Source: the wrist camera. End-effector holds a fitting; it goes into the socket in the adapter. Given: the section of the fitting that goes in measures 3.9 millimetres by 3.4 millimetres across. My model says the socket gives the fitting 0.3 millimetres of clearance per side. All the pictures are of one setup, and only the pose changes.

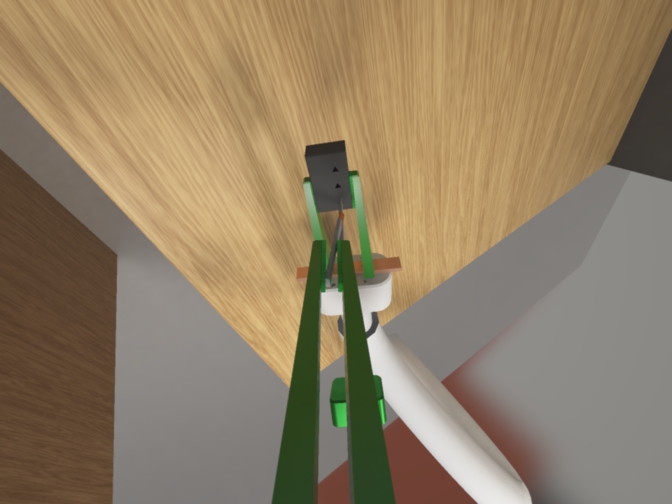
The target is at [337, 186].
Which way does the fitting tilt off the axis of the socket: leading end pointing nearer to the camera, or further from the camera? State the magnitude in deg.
Nearer, 2°

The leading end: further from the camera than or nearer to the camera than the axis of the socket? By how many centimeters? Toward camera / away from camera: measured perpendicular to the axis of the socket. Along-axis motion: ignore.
Further, 0.07 cm

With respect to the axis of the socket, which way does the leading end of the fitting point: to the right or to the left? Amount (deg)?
Right, 9°

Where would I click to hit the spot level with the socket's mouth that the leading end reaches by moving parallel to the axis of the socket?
[340, 187]

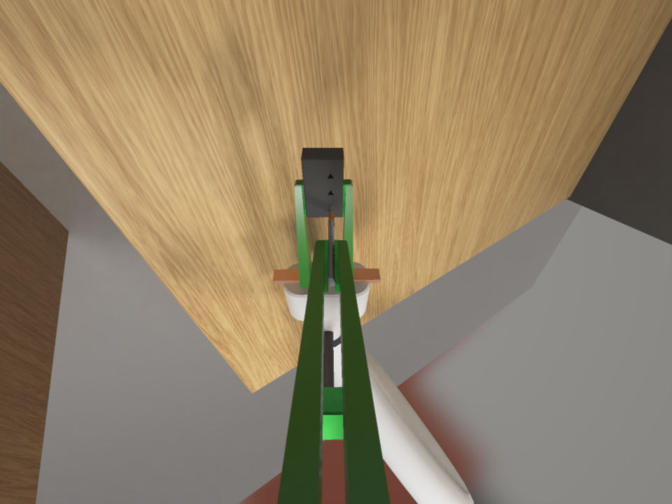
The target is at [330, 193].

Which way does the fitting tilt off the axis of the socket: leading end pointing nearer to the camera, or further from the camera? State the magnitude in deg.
0°

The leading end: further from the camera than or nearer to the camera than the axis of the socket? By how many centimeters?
Further, 0.12 cm

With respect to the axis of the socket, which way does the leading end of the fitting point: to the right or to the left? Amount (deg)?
0°

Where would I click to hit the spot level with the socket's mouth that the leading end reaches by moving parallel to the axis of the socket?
[330, 195]

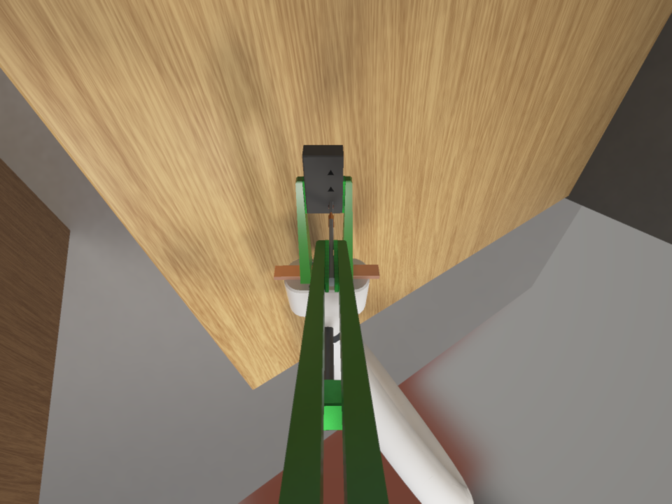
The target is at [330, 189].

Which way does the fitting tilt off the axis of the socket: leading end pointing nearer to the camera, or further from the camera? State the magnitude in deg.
0°

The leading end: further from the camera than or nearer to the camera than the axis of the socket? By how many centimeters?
0.00 cm

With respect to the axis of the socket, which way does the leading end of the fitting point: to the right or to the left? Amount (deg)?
0°

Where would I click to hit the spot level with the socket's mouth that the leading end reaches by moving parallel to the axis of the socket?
[330, 189]

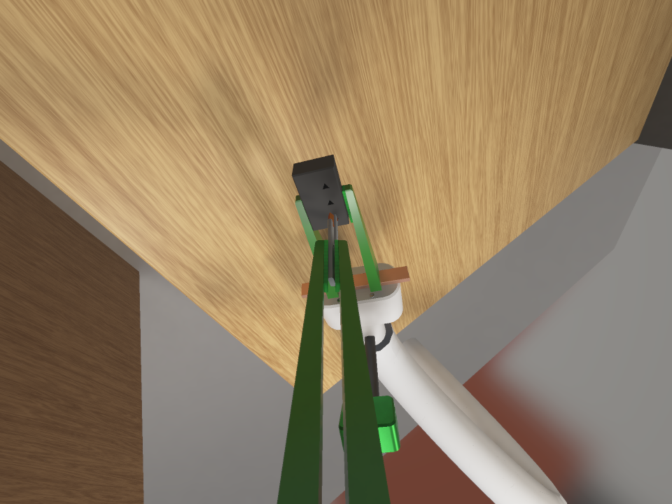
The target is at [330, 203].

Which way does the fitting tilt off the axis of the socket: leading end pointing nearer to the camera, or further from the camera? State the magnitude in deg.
0°

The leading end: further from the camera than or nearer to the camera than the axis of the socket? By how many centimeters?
Nearer, 0.01 cm

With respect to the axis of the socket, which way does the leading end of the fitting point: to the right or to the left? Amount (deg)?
0°

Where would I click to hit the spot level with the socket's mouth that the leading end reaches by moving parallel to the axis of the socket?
[330, 203]

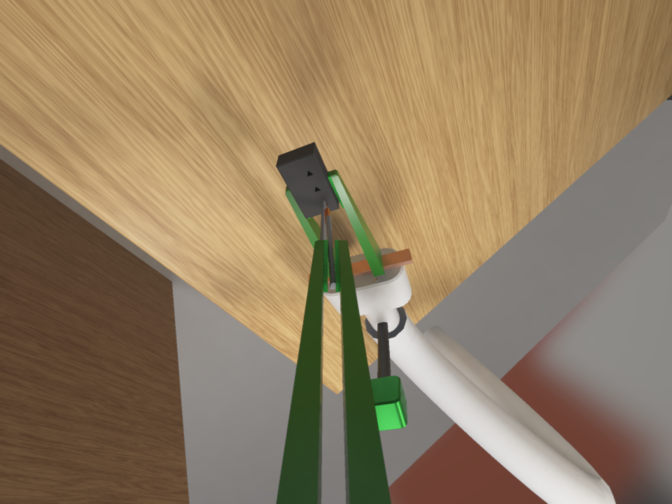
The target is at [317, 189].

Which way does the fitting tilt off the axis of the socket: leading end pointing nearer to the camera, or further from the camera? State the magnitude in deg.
Nearer, 9°

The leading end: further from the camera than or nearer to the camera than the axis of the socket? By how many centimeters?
Nearer, 0.26 cm

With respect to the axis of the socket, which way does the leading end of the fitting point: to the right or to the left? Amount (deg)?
Left, 4°

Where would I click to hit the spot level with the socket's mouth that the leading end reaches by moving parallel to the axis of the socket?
[327, 186]

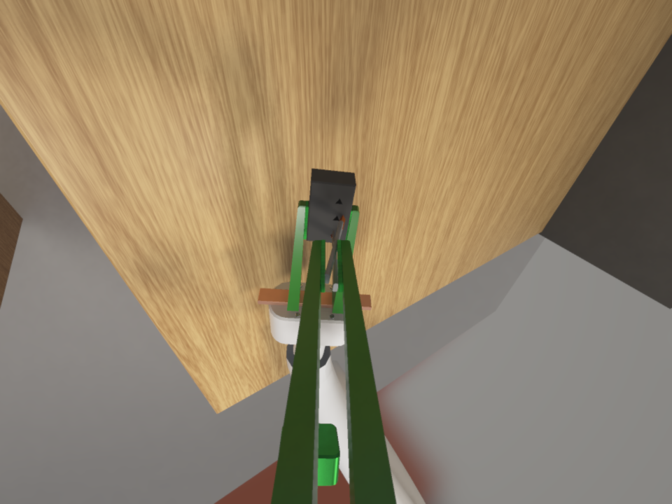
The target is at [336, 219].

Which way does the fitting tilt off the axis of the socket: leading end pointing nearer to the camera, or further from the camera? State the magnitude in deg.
Further, 3°

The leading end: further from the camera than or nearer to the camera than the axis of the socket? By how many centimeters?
Nearer, 0.14 cm

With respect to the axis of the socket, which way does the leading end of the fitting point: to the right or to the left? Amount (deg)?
Right, 11°

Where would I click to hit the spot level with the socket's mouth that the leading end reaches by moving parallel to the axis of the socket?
[342, 217]

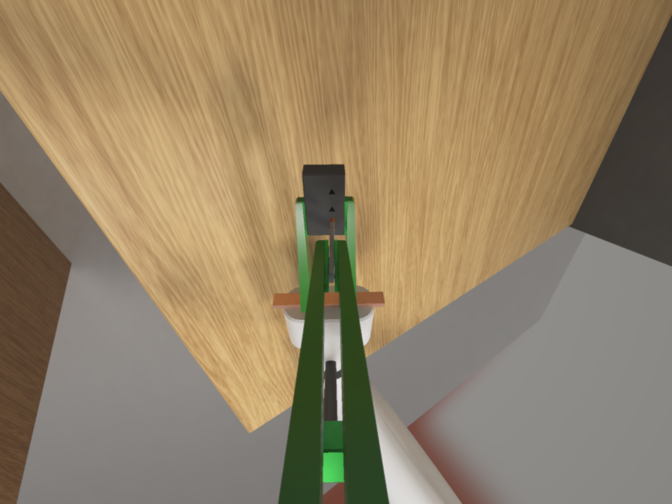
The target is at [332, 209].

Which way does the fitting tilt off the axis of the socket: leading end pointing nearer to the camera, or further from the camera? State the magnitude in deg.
0°

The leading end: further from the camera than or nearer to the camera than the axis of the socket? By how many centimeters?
Further, 0.02 cm

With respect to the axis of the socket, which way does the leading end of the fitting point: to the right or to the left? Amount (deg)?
Right, 1°

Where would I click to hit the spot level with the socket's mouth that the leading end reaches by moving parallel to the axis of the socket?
[332, 210]

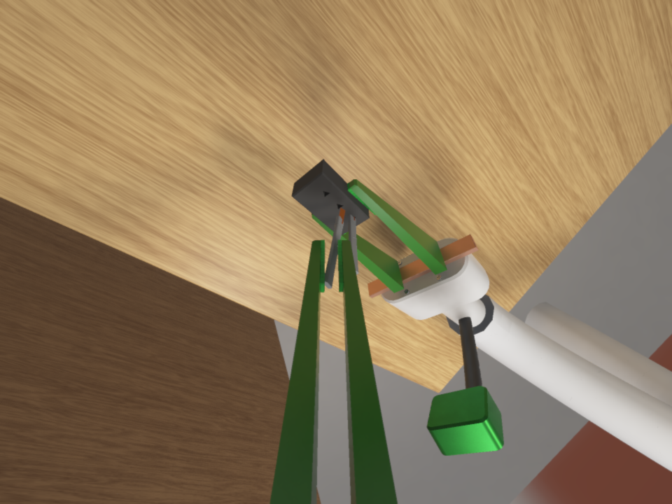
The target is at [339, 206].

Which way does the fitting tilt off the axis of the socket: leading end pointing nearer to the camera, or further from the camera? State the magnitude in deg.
Nearer, 6°

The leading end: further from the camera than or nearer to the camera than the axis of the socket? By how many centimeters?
Nearer, 0.29 cm

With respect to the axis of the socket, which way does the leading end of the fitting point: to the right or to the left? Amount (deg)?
Right, 8°

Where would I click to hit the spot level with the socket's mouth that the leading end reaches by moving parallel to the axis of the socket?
[342, 202]
